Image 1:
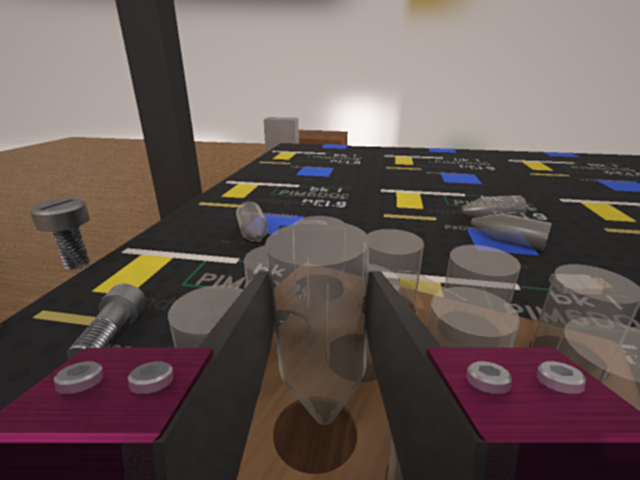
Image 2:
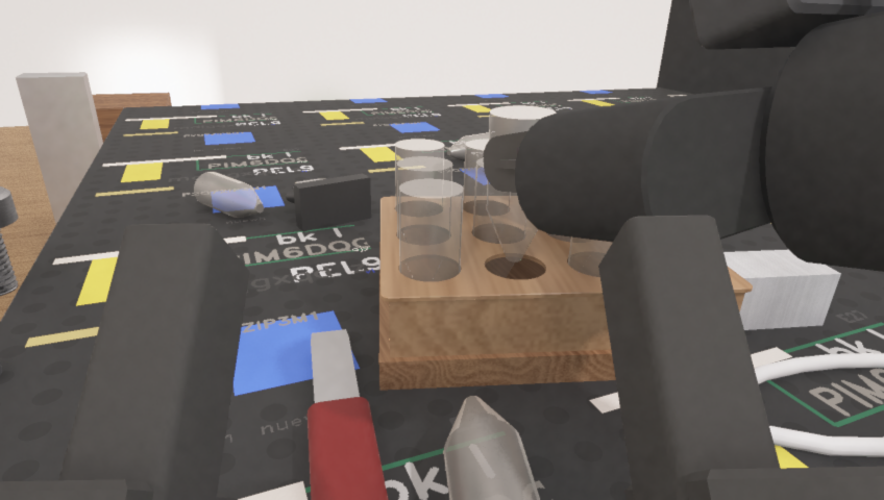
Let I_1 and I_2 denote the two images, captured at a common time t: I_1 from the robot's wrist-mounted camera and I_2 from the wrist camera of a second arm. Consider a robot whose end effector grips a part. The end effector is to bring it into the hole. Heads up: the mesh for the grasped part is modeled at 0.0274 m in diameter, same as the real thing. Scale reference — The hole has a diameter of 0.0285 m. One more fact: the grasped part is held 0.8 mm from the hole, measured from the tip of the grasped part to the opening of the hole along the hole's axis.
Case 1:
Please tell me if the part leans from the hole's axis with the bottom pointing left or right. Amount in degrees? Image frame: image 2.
right, 1°
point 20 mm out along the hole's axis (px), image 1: (314, 388)
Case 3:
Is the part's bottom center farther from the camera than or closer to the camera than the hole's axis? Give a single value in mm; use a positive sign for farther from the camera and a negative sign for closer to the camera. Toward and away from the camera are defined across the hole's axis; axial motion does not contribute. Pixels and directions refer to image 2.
6.0
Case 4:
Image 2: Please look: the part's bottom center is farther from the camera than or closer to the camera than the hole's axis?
farther
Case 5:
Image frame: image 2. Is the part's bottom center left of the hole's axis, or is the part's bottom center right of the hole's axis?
left
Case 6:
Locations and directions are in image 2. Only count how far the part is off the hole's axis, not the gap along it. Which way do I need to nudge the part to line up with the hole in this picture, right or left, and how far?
Right, 0.9 mm
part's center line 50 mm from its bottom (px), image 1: (319, 297)
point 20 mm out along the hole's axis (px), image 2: (518, 225)
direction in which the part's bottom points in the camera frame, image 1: [0.04, 0.90, 0.43]
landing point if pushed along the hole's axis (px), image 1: (324, 417)
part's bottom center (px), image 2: (513, 258)
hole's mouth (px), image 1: (315, 431)
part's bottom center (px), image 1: (324, 416)
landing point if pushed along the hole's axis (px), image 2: (513, 260)
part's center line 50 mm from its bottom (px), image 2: (520, 154)
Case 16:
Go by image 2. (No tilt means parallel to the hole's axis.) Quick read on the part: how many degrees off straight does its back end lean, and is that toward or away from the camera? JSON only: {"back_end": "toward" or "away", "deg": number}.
{"back_end": "toward", "deg": 2}
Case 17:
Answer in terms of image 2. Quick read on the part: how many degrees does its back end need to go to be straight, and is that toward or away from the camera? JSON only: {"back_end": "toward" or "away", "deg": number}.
{"back_end": "away", "deg": 2}
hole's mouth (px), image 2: (515, 265)
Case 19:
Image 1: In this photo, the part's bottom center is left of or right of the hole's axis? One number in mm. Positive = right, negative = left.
3.3
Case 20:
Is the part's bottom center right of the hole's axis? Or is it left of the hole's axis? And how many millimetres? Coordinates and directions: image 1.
right, 3.3 mm
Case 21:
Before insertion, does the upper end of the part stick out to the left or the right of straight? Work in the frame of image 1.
left
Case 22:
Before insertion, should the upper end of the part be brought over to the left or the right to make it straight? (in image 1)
right
